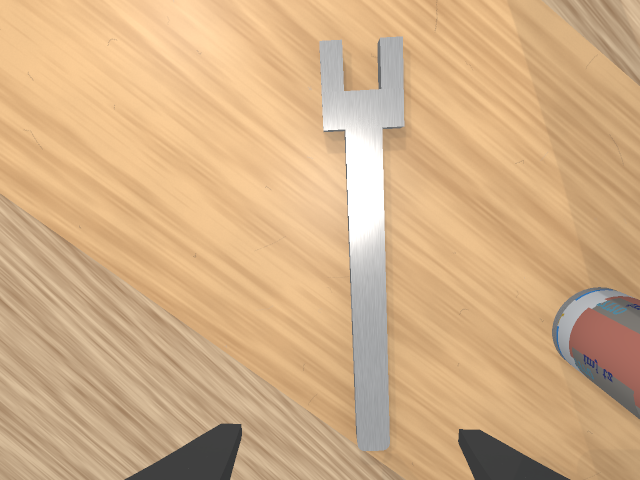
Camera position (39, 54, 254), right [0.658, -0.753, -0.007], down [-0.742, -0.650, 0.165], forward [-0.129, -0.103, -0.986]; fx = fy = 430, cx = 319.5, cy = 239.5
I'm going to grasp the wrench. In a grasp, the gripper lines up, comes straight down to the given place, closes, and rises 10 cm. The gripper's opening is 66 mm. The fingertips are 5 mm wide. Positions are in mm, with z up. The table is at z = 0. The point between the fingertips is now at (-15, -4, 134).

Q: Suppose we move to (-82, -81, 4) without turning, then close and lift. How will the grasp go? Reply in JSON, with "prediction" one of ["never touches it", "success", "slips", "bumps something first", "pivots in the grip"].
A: {"prediction": "never touches it"}

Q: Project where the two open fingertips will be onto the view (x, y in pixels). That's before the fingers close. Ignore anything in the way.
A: (305, 452) and (408, 454)

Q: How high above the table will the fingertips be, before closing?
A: 4 mm

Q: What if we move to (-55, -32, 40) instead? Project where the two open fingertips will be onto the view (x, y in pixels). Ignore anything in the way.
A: (267, 407) and (389, 410)

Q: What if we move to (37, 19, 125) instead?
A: (298, 248) and (515, 253)
